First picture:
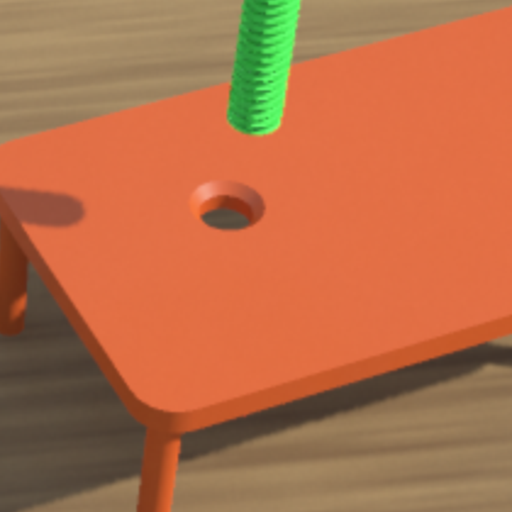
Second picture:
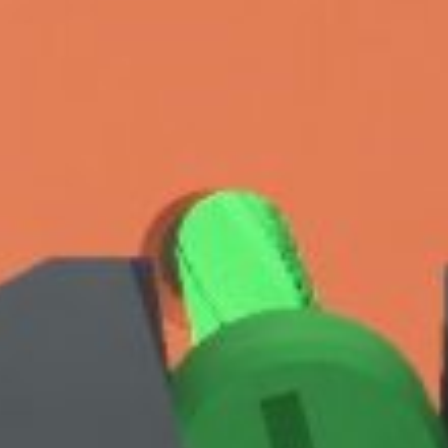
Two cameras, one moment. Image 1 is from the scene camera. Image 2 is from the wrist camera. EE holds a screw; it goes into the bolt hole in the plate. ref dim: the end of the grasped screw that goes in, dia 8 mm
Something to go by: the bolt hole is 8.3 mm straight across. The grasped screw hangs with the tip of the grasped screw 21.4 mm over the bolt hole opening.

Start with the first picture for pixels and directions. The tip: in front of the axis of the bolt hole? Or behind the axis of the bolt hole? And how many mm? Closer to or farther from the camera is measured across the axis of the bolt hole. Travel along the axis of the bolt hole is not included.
5.7 mm in front
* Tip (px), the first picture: (253, 119)
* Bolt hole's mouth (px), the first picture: (227, 205)
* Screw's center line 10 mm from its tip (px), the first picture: (262, 63)
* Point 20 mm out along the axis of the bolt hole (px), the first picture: (242, 100)
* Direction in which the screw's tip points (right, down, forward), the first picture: [0.02, 0.65, 0.76]
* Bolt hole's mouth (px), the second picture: (214, 263)
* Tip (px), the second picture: (234, 245)
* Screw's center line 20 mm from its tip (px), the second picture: (254, 315)
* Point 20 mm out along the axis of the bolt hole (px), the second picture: (230, 326)
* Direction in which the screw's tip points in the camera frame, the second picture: [0.02, -0.19, 0.98]
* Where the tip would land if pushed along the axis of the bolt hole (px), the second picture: (217, 184)
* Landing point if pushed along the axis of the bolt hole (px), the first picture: (236, 231)
